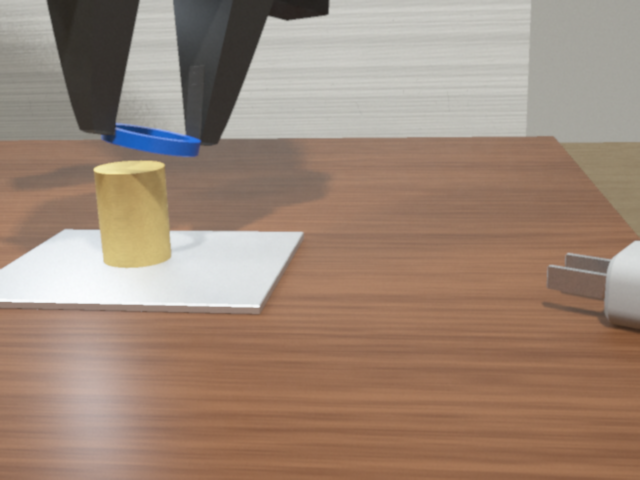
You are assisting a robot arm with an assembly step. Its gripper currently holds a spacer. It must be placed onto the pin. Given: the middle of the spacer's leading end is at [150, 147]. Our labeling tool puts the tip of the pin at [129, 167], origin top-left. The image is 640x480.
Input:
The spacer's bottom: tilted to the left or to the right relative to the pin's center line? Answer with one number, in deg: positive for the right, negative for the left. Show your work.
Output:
Bottom at [150, 147]
10 mm back along its center line: [155, 115]
If it were straight, that would be at [147, 114]
The difference has a component of 7.7 px to the right
At about 3.29 px/mm, that's 7.7 / 3.29 = 2.3 mm
Its back end leans asin(2.3 / 10) = 13° that way, so its bottom points to the left
So: -13
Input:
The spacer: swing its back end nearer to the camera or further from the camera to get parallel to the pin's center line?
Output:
Nearer
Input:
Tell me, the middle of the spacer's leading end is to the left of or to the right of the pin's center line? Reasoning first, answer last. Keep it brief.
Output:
Bottom at [150, 147], pin at [129, 167]
Gap along the axis ≈ 6.4 mm
Pushed straight on, it lands at [151, 167]
Its miss has a component of 22.3 px to the right
Scale that way ≈ 3.24 px/mm
Offset = 22.3 / 3.24 = 6.9 mm
So: Right
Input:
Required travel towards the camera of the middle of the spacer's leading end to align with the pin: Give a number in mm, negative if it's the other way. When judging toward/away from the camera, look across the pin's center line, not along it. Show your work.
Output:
Bottom at [150, 147], pin at [129, 167]
Gap along the axis ≈ 6.4 mm
Pushed straight on, it lands at [151, 167]
Its miss has a component of 1.4 px nearer to the camera
Scale that way ≈ 0.58 px/mm
Offset = 1.4 / 0.58 = 2.4 mm
So: -2.4
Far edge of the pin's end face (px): [129, 161]
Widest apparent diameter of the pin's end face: 71 px
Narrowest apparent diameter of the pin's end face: 13 px
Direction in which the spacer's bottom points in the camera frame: [-0.19, 0.96, 0.18]
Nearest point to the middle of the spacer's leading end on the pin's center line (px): [127, 147]
